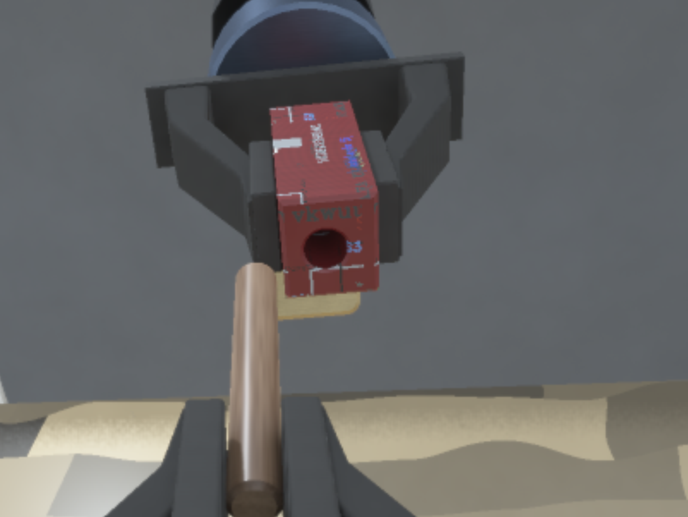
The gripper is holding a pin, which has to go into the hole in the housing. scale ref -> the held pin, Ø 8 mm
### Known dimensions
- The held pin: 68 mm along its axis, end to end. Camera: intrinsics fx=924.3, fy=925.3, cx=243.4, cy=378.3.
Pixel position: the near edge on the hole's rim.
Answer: (324, 230)
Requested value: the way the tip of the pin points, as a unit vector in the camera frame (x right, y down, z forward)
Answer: [0.01, -0.55, 0.84]
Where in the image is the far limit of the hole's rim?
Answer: (327, 270)
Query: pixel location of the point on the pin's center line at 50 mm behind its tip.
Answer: (254, 429)
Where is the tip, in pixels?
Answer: (256, 278)
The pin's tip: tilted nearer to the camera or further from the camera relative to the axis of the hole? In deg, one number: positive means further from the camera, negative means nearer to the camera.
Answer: 1
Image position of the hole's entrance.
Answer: (326, 250)
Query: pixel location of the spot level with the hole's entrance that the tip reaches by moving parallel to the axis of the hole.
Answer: (255, 252)
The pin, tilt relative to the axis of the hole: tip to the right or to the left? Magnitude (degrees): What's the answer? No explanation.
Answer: Right, 1°
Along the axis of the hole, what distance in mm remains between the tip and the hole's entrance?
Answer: 11.7 mm
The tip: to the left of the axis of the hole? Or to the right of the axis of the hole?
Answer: Left
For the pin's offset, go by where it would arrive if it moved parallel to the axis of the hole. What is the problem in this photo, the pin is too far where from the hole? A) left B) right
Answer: A
